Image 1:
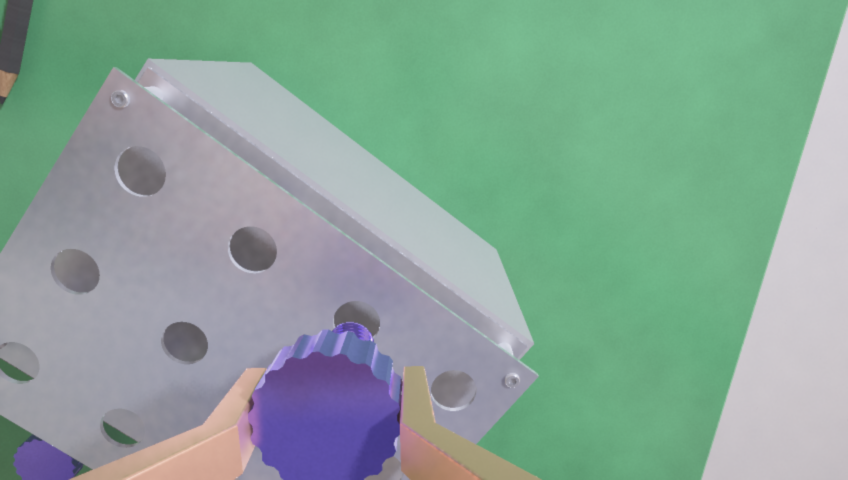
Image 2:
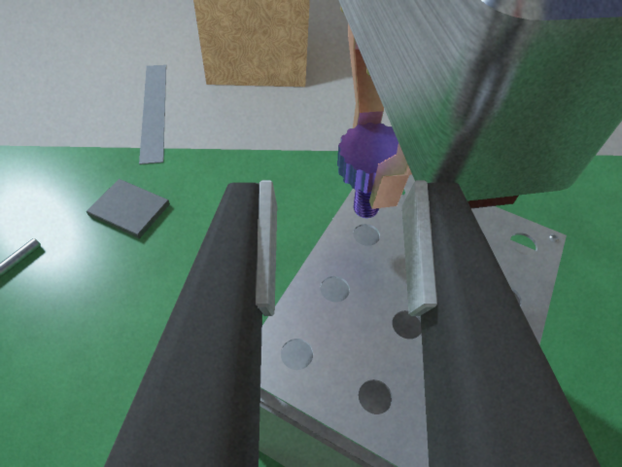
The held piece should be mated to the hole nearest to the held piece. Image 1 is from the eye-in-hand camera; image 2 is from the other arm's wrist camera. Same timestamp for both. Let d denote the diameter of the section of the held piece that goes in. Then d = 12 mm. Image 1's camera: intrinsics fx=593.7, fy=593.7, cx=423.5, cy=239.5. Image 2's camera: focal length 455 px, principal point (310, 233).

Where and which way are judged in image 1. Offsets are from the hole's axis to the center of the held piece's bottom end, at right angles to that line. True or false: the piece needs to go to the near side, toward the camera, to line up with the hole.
False

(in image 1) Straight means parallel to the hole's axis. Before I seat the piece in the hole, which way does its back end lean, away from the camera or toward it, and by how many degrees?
Toward the camera, by 3 degrees.

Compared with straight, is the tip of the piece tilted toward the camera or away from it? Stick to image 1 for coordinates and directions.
The tip is tilted 3° away from the camera.
